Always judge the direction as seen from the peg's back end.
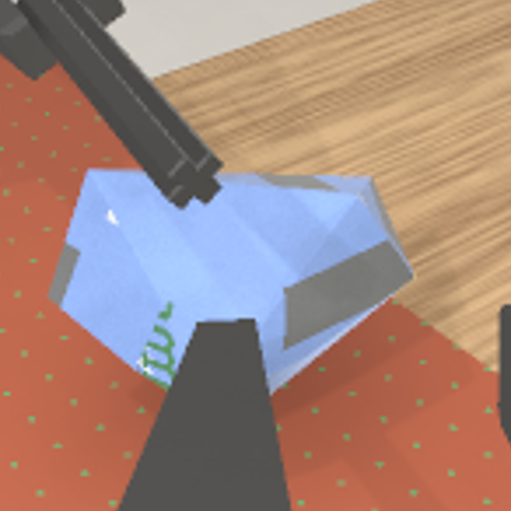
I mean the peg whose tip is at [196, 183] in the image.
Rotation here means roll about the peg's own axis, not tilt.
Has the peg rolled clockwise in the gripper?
yes
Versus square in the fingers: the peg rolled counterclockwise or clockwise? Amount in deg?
clockwise, 13.7°
